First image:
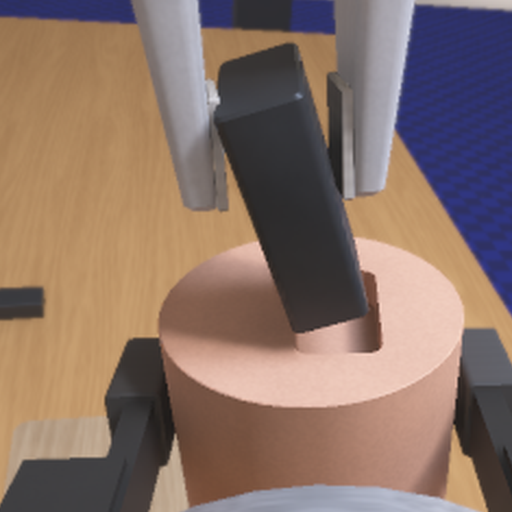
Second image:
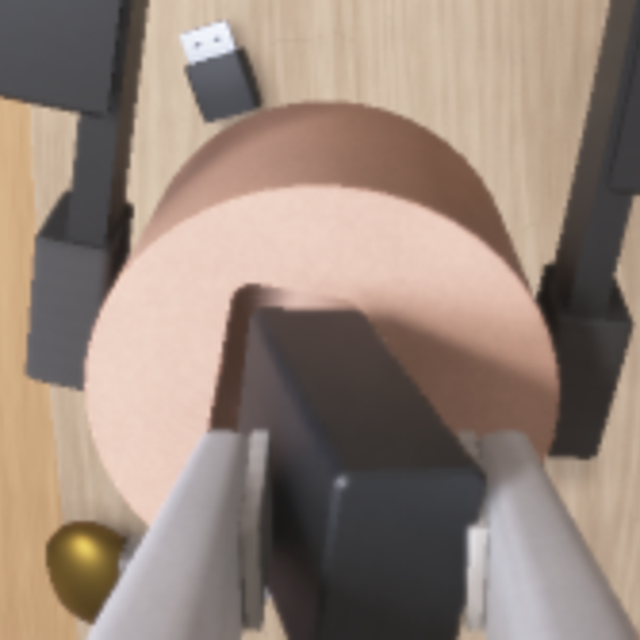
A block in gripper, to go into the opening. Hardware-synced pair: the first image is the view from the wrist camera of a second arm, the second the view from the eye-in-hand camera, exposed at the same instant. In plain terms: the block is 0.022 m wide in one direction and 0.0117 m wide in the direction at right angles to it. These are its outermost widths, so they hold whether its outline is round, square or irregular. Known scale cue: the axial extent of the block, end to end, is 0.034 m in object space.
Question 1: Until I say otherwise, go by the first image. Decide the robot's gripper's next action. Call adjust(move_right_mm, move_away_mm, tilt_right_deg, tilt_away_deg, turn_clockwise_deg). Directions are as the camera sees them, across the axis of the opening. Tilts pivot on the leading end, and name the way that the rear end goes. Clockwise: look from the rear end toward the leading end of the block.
adjust(1.7, 1.5, 14, 2, 4)
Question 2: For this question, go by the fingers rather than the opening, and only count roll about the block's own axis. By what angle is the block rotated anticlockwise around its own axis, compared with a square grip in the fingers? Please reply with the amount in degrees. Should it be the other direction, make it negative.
-7
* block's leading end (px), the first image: (326,286)
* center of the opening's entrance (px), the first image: (337,309)
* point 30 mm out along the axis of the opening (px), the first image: (335,131)
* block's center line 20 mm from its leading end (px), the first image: (289,173)
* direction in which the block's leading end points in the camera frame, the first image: [0.27, 0.76, 0.59]
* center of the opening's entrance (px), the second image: (281,392)
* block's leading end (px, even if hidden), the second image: (298,405)
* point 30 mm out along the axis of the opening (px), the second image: (262,541)
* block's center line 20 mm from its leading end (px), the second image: (348,503)
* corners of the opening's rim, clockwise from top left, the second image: (234,279), (366,302), (325,497), (199,475)
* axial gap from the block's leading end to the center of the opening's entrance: 0.0053 m
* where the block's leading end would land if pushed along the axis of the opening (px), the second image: (299,383)
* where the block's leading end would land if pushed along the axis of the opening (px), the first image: (326,314)
